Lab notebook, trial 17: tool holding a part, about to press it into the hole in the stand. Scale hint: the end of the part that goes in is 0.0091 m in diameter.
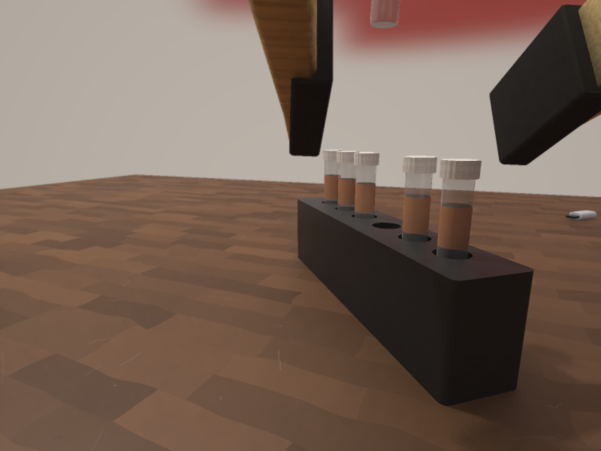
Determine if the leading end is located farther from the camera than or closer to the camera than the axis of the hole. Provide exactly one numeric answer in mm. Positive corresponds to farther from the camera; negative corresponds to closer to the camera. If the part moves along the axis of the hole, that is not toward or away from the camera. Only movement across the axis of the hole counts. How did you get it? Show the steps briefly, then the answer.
Leading end at (383, 25), hole at (386, 225)
Gap along the axis ≈ 72.9 mm
Pushed straight in, it lands at (374, 235)
Its miss has a component of 10.5 px closer to the camera
Scale that way ≈ 0.58 px/mm
Offset = 10.5 / 0.58 = 18.1 mm
=> -18.1
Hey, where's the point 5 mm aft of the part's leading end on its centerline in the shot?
(385, 8)
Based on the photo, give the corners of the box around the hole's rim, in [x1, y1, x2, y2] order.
[371, 222, 401, 228]
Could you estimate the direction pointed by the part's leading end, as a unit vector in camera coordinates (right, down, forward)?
[-0.03, 0.97, 0.26]
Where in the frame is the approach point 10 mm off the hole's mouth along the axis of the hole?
(387, 202)
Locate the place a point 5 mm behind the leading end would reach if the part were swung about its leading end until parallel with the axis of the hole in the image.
(384, 8)
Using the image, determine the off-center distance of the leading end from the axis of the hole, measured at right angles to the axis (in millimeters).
18.5
